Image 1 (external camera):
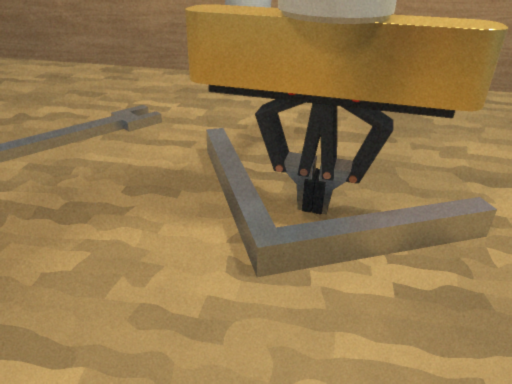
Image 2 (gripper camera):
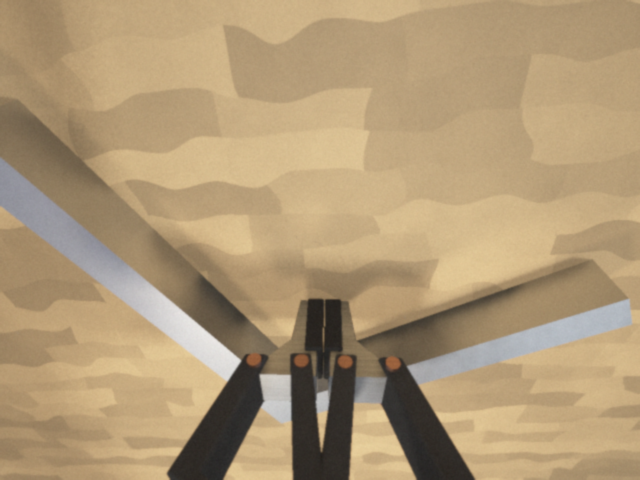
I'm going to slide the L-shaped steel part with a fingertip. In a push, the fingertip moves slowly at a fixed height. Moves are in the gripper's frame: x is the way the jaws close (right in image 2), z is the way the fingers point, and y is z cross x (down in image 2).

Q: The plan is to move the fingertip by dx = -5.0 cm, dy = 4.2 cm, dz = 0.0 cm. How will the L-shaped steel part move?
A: It slides along with almost no turn.
